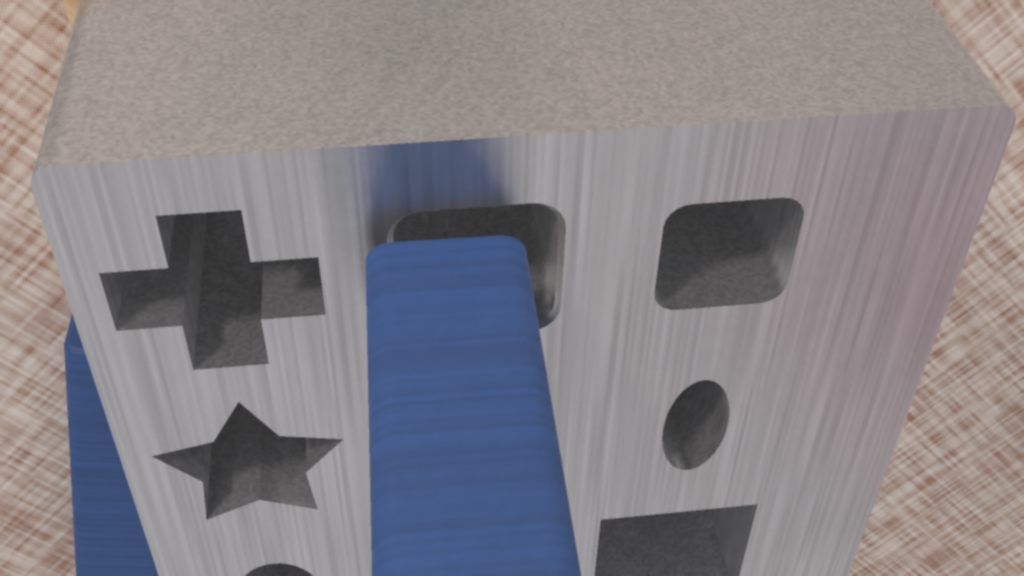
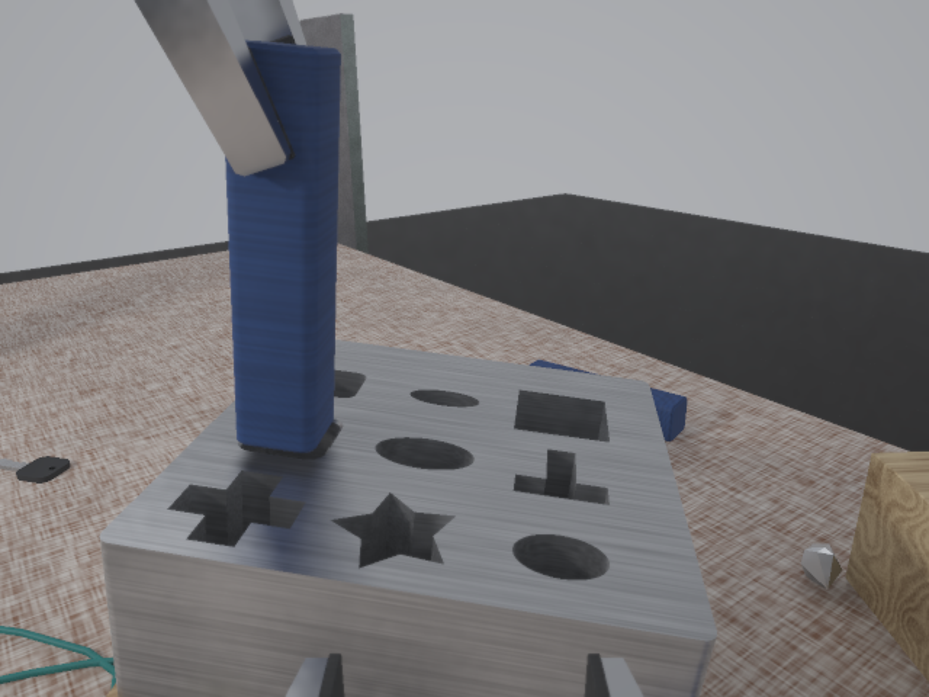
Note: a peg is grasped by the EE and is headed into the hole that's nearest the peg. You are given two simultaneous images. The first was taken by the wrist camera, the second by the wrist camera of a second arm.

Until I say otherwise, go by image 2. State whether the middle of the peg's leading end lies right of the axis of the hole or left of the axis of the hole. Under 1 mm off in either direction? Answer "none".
Left
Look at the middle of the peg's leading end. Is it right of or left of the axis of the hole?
Left
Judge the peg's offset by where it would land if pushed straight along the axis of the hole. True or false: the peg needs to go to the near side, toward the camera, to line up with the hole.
False
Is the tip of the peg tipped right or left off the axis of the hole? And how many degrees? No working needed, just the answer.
0.5° right
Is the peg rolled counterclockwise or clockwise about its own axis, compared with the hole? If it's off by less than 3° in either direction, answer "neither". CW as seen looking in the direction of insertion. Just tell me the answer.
neither
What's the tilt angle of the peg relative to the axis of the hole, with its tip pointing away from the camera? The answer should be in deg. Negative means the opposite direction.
1.4
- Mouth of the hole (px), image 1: [477, 274]
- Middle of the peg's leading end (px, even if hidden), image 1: [447, 293]
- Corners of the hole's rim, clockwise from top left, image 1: [391, 217], [561, 205], [554, 326], [400, 338]
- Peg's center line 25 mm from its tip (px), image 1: [458, 410]
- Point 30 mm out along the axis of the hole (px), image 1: [499, 413]
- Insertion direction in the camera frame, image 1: [-0.13, -0.68, 0.72]
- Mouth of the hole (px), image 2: [292, 433]
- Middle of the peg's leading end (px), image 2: [286, 430]
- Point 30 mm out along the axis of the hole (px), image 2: [292, 348]
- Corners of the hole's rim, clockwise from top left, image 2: [268, 410], [343, 421], [319, 459], [235, 447]
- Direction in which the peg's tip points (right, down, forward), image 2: [-0.09, 0.92, 0.39]
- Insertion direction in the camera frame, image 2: [-0.09, 0.93, 0.37]
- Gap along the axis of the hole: 3.7 mm
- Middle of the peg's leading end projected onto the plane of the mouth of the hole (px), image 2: [286, 441]
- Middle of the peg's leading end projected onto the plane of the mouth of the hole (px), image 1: [445, 277]
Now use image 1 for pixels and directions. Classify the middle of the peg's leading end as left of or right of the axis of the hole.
Left
